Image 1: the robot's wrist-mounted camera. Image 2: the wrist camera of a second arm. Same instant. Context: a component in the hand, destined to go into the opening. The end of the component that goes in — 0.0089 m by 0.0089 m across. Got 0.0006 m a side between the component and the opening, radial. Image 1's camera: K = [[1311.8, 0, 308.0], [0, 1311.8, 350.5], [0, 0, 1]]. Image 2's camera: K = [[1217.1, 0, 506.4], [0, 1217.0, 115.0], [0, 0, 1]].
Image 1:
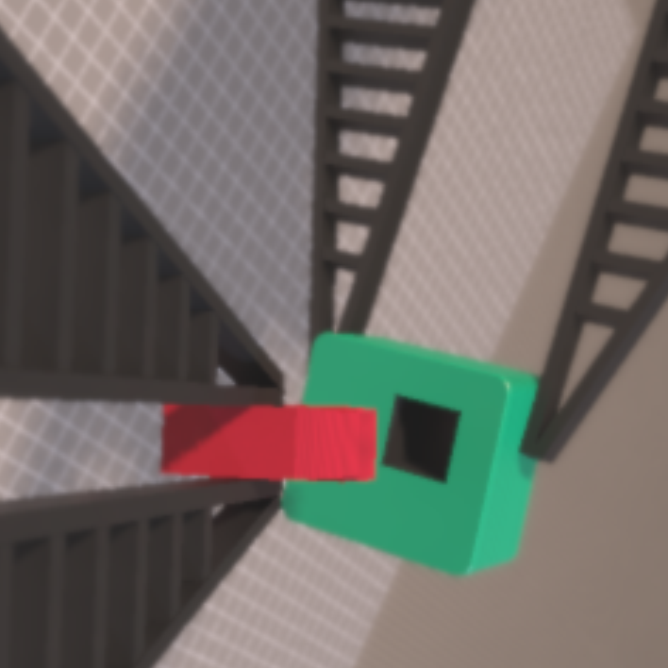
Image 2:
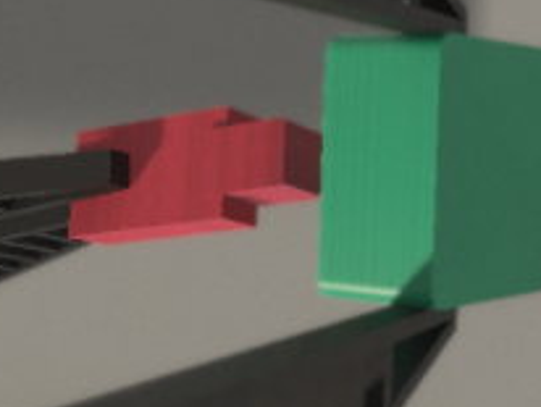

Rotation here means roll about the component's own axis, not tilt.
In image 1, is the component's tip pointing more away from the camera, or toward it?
Away

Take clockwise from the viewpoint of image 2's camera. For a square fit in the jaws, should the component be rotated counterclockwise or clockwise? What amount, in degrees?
0°

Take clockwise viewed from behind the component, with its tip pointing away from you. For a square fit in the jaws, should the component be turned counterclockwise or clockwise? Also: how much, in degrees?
0°

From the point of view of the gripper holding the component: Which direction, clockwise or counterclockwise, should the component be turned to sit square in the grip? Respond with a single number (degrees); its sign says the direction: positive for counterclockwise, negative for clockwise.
0
